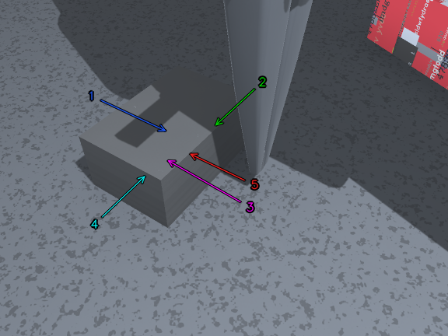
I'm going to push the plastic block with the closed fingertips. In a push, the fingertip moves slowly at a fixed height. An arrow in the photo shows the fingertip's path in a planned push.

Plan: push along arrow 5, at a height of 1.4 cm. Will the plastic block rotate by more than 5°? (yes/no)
no

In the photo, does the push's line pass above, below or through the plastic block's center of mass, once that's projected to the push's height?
Through it

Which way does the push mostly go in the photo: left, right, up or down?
left

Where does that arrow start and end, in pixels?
From [244, 180] to [190, 154]
